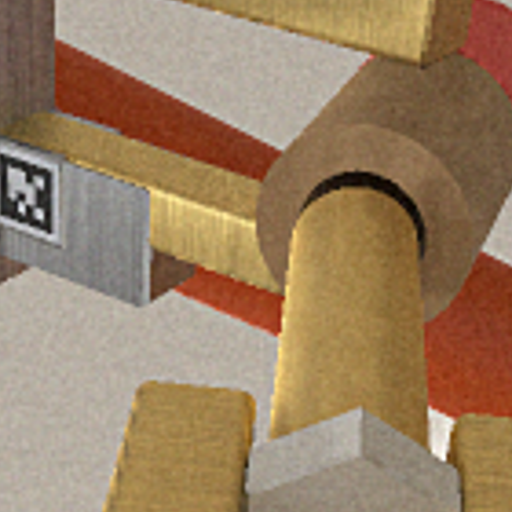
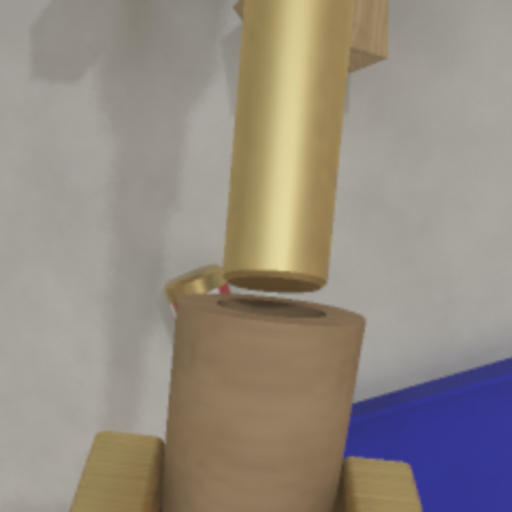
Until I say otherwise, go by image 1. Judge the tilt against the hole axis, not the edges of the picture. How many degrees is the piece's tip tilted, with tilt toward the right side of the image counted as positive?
-15°
